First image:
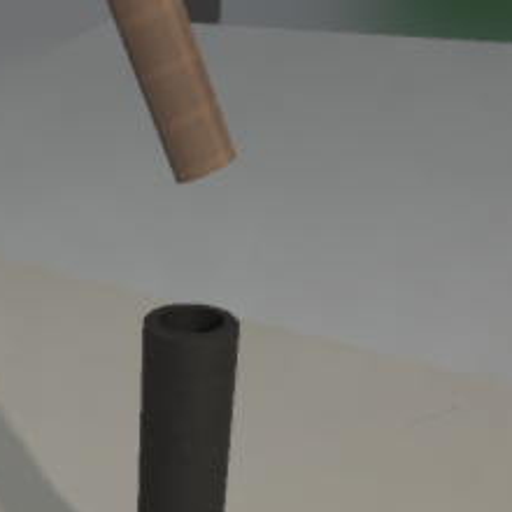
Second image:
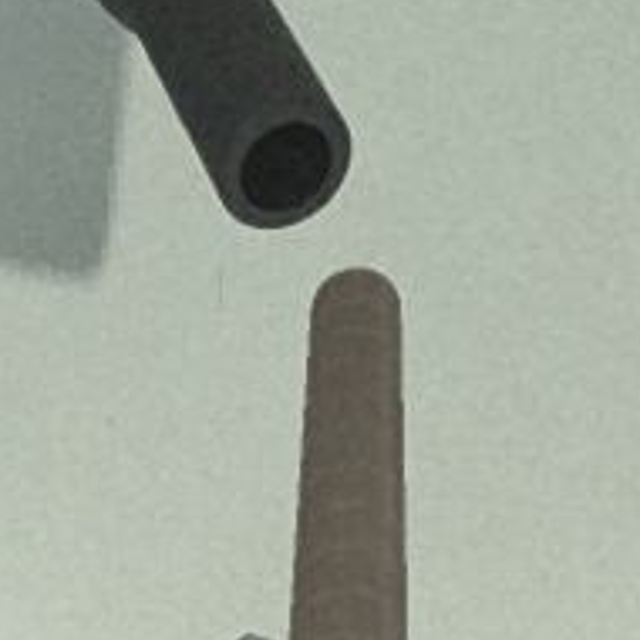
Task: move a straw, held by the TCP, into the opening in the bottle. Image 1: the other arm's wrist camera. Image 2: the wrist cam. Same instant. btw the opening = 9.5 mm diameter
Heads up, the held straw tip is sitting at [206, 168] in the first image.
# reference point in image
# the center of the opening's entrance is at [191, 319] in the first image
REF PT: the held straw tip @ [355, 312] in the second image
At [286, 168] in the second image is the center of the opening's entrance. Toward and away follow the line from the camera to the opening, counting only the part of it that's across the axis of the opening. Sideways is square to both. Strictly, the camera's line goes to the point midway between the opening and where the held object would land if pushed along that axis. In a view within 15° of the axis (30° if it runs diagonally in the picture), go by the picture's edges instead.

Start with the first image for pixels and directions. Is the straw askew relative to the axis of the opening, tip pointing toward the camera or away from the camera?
Toward
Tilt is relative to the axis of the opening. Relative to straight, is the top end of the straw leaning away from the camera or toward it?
It leans 3.0 degrees away from the camera.
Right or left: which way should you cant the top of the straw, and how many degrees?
Right, 24.7 degrees
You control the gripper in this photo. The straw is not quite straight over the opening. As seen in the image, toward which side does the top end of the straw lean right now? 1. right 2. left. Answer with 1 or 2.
2
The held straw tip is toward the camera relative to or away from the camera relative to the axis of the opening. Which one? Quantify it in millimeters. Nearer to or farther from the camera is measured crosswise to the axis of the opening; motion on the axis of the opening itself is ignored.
Toward, 1.5 mm
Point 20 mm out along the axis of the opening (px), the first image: [199, 171]
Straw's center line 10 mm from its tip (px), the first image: [177, 90]
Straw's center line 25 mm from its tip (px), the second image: [352, 438]
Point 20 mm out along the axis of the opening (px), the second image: [354, 291]
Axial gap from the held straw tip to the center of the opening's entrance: 20.8 mm
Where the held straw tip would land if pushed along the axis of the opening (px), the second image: [285, 183]
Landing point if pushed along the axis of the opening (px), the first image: [197, 324]
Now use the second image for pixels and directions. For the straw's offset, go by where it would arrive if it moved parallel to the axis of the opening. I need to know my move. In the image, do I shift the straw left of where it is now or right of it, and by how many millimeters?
Right of it, 0.8 mm
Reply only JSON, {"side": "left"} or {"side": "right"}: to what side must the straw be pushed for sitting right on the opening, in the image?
{"side": "right"}
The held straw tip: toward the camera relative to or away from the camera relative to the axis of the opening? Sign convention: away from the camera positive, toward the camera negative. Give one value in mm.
1.5
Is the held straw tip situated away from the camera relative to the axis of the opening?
Yes
